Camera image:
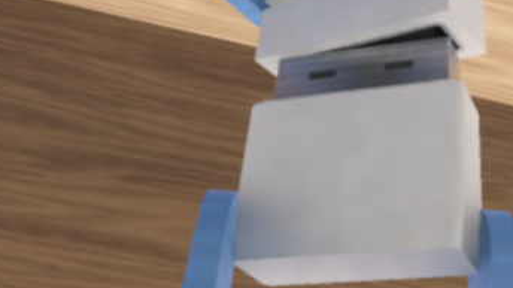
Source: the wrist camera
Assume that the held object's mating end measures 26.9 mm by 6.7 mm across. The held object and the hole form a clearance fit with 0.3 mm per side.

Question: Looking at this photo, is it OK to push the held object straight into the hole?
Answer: Not yet. Twist the held object 11° counterclockwise, as seen from its tail end. Then push it straight in.
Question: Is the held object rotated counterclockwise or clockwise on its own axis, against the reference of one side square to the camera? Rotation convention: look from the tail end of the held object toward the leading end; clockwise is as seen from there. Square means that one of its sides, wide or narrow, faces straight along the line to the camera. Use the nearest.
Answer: Counterclockwise
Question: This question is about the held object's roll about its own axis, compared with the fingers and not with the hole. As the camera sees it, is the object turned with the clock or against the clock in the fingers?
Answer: against
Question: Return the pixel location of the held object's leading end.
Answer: (368, 58)
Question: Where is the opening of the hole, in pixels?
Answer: (368, 56)
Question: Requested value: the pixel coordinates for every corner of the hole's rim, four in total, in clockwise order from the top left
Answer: (280, 64), (439, 24), (461, 48), (306, 85)
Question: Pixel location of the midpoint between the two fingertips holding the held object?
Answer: (359, 207)
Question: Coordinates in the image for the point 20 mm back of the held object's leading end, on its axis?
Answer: (360, 186)
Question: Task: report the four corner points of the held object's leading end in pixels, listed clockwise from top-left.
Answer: (278, 58), (449, 35), (460, 58), (295, 79)
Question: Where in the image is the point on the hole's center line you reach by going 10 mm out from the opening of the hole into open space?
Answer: (364, 117)
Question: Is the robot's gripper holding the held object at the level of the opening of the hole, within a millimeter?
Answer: Yes
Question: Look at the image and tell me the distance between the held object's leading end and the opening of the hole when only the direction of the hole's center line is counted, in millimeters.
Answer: 0
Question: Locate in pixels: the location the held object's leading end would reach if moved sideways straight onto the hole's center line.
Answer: (368, 58)
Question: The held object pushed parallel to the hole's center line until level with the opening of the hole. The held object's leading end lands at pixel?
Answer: (368, 56)
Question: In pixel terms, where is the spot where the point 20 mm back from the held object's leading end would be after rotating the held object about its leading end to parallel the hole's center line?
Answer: (360, 187)
